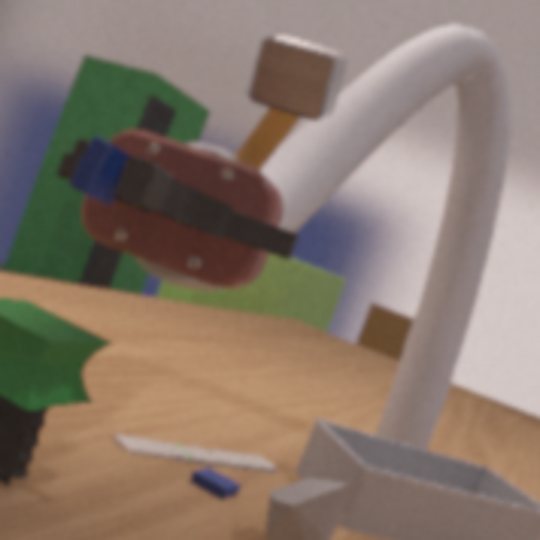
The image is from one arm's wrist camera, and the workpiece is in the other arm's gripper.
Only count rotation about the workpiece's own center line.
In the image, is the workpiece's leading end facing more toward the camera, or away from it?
toward

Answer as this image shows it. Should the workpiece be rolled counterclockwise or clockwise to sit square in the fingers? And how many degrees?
counterclockwise, 8.0 degrees
